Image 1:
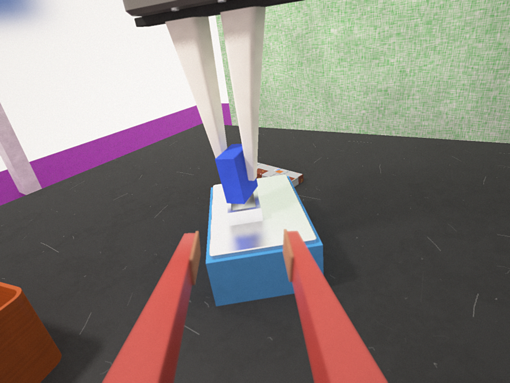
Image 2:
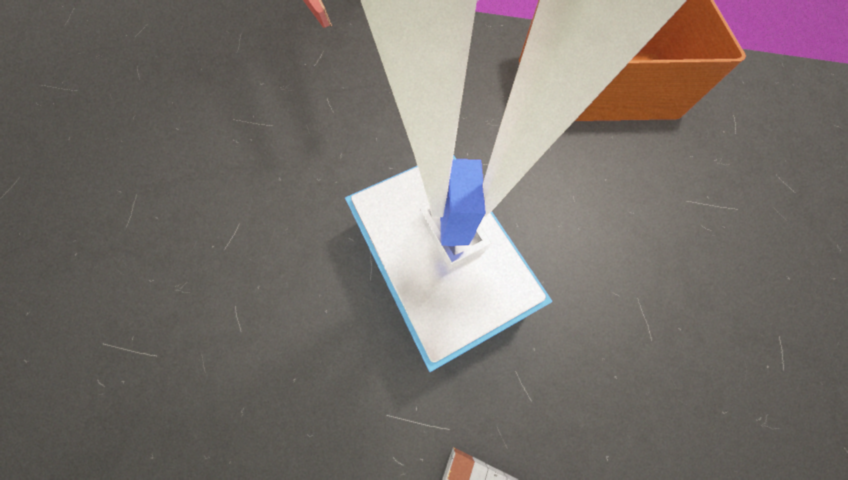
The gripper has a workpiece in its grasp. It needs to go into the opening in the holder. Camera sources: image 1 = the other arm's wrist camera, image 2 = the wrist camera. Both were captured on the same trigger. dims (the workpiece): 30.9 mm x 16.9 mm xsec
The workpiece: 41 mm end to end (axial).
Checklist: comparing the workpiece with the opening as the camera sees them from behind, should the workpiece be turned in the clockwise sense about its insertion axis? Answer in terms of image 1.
No
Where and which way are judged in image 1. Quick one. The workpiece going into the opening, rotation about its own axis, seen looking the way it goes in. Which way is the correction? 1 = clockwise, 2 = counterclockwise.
2
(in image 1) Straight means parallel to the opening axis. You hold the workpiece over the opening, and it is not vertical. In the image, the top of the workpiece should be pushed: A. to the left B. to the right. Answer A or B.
B
